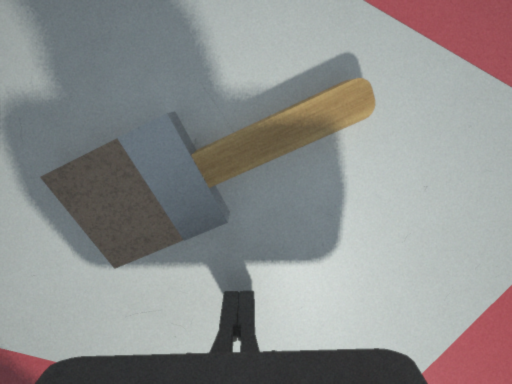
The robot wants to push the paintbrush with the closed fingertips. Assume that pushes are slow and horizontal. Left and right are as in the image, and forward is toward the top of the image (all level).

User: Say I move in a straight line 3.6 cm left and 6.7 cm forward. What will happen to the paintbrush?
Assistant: It slides, and turns clockwise by about 15° (seen from above).

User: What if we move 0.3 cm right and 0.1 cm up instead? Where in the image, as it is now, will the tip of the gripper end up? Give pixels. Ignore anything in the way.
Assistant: [244, 300]
